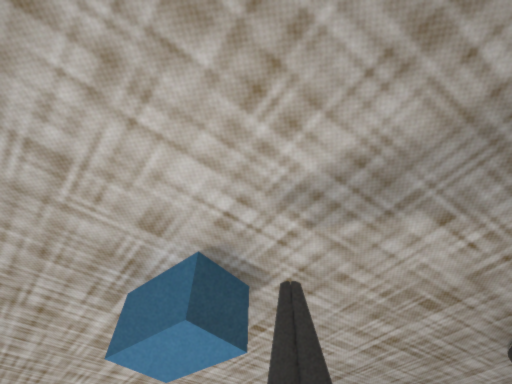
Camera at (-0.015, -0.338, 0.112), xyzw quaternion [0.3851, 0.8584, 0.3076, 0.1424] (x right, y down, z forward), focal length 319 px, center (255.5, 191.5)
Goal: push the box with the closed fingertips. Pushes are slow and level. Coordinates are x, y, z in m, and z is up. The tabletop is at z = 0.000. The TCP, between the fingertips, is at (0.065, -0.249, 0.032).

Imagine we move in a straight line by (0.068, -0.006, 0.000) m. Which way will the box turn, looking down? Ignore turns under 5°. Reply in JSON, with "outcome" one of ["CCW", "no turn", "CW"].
{"outcome": "no turn"}
